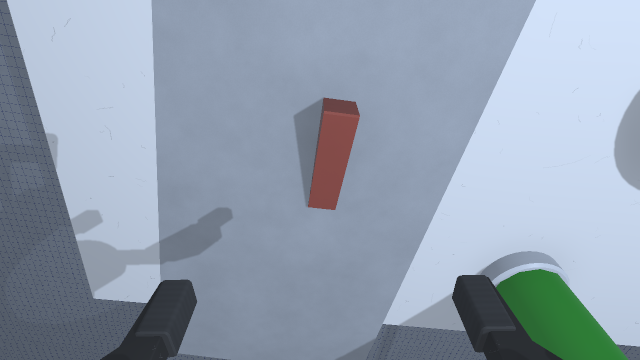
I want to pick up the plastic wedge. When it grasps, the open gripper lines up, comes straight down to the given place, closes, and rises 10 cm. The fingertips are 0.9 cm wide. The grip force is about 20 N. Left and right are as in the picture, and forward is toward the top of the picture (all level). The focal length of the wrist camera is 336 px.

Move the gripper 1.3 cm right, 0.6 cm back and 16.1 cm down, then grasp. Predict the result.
It's held firmly, and lifts cleanly.
